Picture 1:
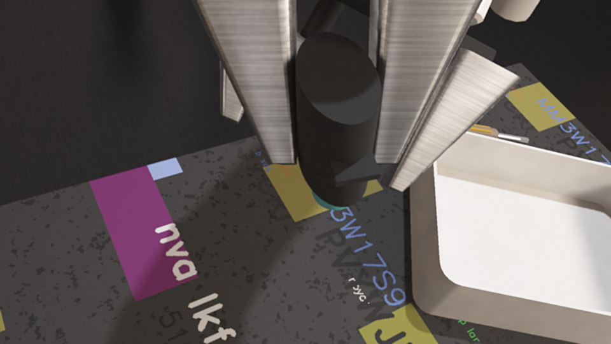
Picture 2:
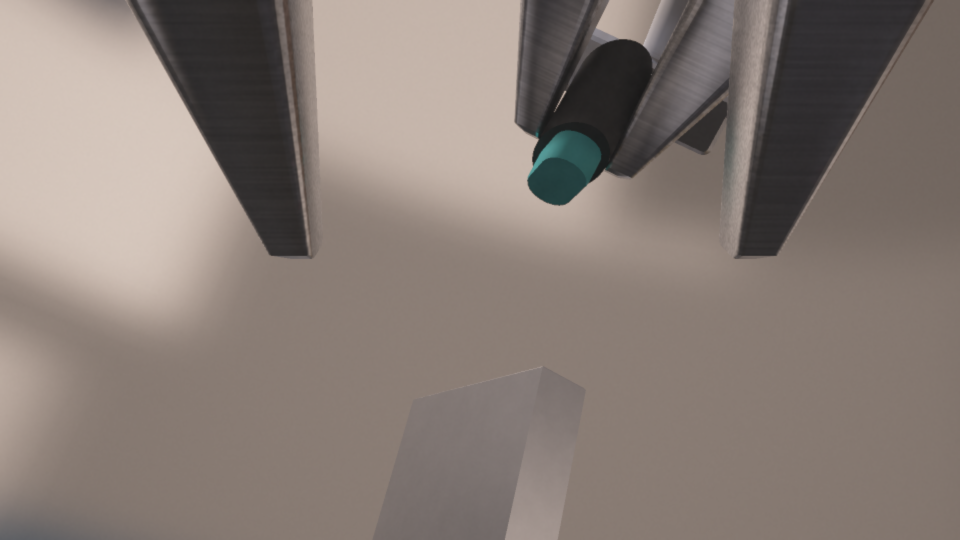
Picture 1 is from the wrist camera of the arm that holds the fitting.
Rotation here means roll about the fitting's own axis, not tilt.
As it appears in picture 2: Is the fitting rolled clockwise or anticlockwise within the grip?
clockwise

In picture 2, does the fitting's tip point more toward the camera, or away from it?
toward

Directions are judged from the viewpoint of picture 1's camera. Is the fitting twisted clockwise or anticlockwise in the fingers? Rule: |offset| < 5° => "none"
anticlockwise

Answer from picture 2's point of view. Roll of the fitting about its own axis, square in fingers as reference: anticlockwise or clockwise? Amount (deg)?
clockwise, 13°

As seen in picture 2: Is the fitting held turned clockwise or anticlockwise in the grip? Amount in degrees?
clockwise, 13°
